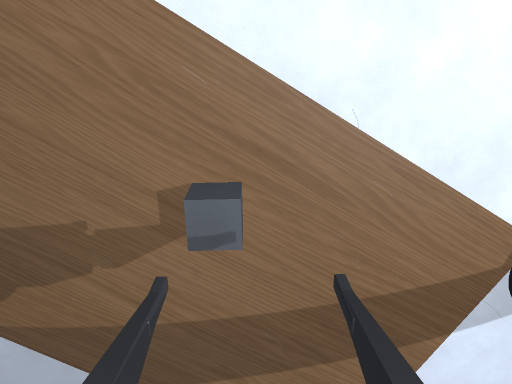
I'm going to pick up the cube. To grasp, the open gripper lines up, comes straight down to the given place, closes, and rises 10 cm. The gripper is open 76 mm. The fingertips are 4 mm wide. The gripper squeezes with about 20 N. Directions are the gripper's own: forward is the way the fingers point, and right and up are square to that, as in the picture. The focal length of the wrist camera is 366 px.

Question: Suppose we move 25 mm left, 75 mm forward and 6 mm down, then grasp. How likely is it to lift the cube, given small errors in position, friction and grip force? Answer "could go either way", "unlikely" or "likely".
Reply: could go either way

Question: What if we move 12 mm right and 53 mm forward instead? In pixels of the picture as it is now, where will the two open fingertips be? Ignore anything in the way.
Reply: (207, 233) and (334, 231)

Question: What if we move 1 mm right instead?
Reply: (171, 282) and (336, 280)

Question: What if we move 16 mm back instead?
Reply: (160, 304) and (341, 302)

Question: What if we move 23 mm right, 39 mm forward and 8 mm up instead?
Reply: (223, 230) and (360, 229)

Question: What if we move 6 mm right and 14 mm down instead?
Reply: (183, 308) and (344, 306)

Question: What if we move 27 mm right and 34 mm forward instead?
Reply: (230, 247) and (369, 245)

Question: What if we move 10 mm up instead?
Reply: (166, 264) and (334, 261)
